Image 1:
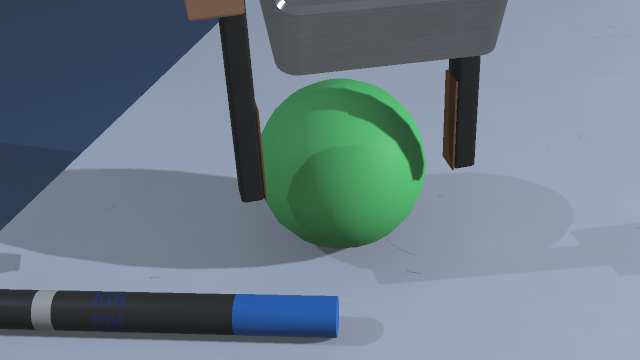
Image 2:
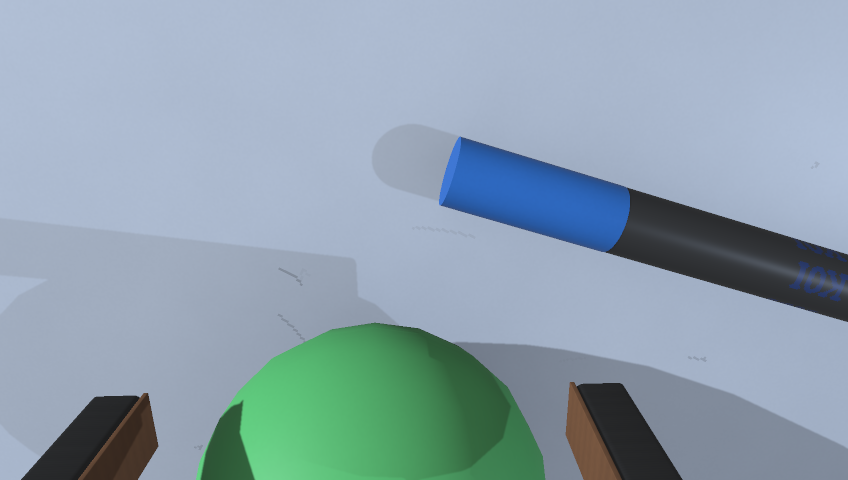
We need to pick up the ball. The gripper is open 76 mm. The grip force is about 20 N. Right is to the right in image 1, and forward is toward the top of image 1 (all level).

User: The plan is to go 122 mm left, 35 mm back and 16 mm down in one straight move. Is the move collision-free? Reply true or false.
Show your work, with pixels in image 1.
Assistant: Path of the gripper's tip: (357, 177) to (42, 274)
Height above the table: 46 mm to 30 mm
After 12 mm, a finger hits the ball at (416, 164).
Answer: false
